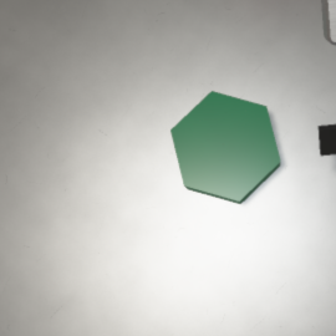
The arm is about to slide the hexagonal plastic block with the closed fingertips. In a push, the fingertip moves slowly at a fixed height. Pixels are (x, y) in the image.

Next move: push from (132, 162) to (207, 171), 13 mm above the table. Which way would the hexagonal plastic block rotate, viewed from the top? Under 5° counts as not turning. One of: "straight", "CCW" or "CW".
CCW
